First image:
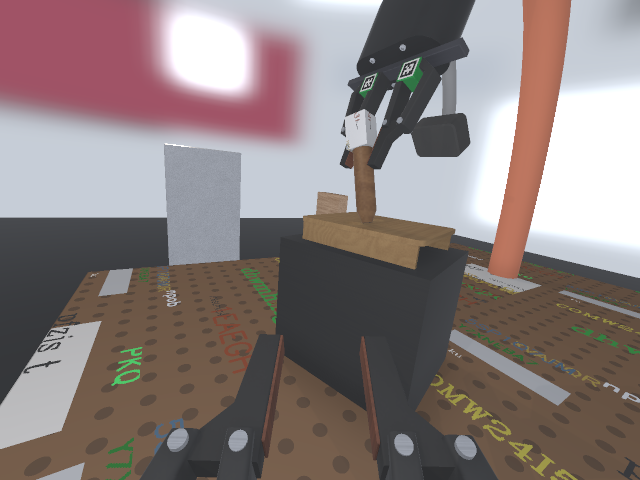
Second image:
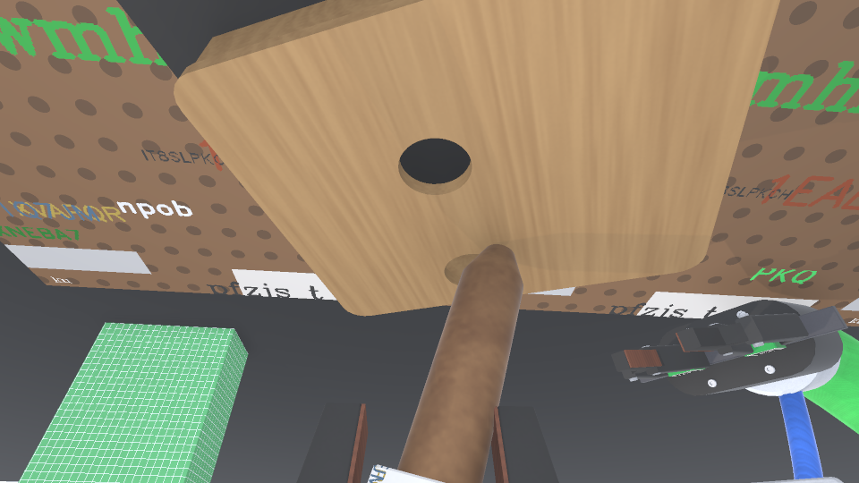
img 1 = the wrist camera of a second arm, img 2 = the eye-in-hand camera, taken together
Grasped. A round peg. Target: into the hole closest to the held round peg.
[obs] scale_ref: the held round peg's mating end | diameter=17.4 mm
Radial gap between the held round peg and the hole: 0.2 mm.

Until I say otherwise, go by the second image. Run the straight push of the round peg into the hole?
No. Swing the round peg's back end 16 degrees right and 4 degrees to the far side, pivoting on its tip. Shift the round peg 8 mm left and 9 mm to the far side. Then push it straight in.
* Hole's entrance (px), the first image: x=353, y=223
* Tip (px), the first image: x=367, y=222
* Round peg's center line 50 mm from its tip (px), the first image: x=363, y=166
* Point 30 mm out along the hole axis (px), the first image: x=357, y=188
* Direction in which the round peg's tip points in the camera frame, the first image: [0.06, 1.00, -0.02]
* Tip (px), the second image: x=499, y=254
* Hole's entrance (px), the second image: x=472, y=271
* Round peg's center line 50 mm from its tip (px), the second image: x=454, y=421
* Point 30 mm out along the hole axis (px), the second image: x=478, y=362
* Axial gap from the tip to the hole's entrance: 1 mm
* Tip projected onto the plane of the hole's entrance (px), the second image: x=499, y=250
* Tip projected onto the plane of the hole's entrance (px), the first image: x=367, y=224
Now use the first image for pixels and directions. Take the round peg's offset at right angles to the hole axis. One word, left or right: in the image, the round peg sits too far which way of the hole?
right
